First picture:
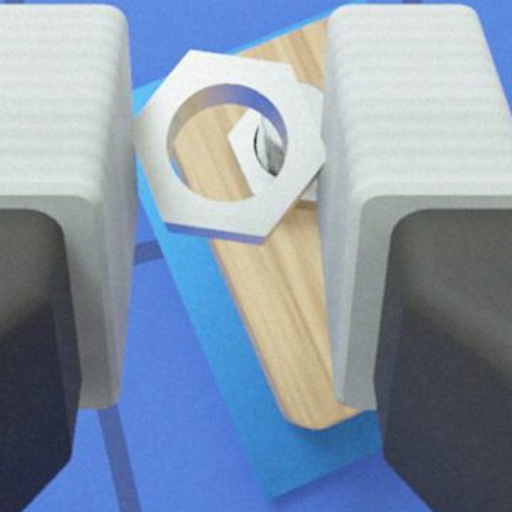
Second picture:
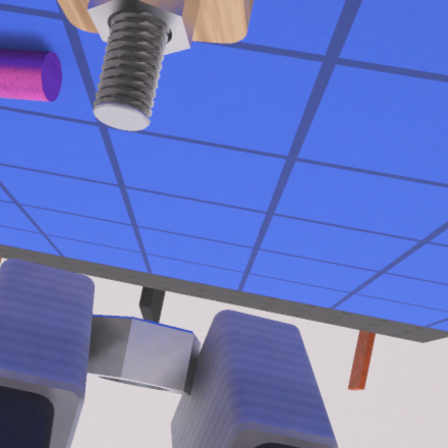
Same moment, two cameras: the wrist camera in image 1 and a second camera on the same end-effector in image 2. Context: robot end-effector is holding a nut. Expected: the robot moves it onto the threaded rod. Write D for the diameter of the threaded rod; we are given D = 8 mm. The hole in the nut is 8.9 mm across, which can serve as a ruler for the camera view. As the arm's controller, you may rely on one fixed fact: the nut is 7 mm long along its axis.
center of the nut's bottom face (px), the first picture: [228, 159]
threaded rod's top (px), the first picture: [297, 115]
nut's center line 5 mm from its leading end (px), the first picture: [227, 146]
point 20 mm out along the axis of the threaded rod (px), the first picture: [311, 57]
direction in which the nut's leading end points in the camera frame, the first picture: [0.01, 0.20, 0.98]
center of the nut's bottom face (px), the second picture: [145, 327]
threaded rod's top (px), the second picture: [120, 119]
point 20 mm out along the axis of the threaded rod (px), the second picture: [89, 264]
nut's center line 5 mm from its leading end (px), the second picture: [137, 368]
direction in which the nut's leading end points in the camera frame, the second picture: [0.19, -0.98, 0.06]
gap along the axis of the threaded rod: 27.6 mm
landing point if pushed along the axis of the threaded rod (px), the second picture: [193, 102]
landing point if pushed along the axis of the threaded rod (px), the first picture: [228, 218]
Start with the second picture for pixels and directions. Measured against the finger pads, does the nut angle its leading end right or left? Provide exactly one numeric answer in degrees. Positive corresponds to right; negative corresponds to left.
-1
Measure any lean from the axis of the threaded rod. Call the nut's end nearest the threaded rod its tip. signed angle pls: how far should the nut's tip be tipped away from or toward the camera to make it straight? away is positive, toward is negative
-2°
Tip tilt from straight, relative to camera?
2° away from the camera.
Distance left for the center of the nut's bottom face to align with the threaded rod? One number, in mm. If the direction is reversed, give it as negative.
8.5
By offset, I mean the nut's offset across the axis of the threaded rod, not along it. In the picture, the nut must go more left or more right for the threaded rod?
More left
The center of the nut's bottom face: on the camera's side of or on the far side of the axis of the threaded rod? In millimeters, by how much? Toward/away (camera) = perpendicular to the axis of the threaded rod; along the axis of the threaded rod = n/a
10.0 mm to the camera's side
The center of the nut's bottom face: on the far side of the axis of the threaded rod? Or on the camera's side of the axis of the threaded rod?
camera's side
